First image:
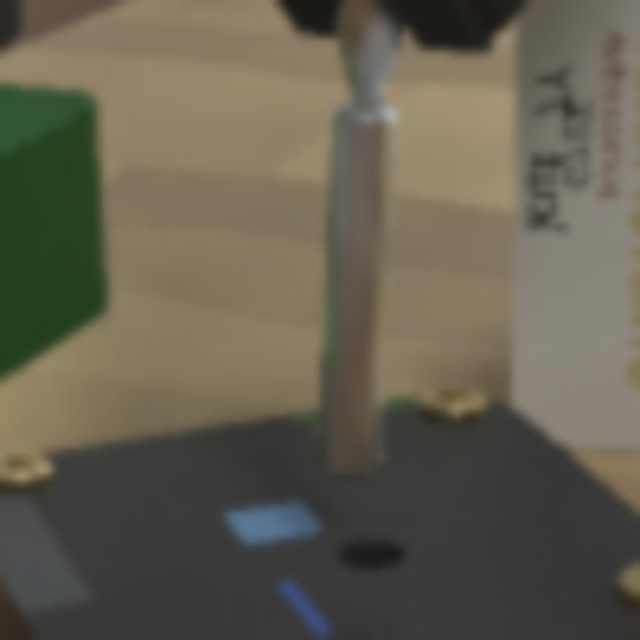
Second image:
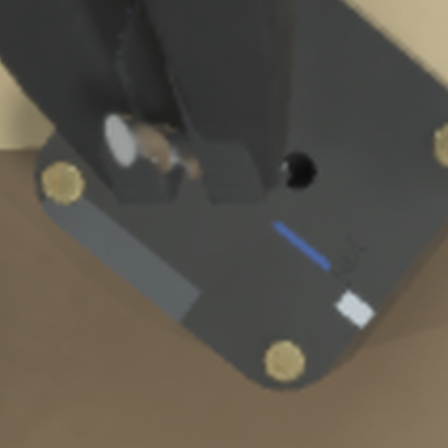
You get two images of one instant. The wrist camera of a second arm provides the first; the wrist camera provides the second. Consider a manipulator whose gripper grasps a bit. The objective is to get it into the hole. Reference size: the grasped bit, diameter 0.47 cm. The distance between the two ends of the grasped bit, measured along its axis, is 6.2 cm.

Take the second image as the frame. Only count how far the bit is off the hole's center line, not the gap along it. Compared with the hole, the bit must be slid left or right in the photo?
Right
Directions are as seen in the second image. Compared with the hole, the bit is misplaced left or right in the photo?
Left
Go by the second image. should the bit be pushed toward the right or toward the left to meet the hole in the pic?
toward the right
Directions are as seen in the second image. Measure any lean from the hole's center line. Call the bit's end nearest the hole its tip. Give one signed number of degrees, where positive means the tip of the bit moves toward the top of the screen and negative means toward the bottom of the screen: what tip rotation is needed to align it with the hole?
3
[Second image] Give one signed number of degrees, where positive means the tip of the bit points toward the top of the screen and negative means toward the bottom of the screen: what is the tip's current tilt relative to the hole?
-3
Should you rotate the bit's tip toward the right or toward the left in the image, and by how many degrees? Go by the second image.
Toward the right, 3°
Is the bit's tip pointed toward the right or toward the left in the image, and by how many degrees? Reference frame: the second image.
Toward the left, 3°
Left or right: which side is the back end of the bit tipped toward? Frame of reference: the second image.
Right
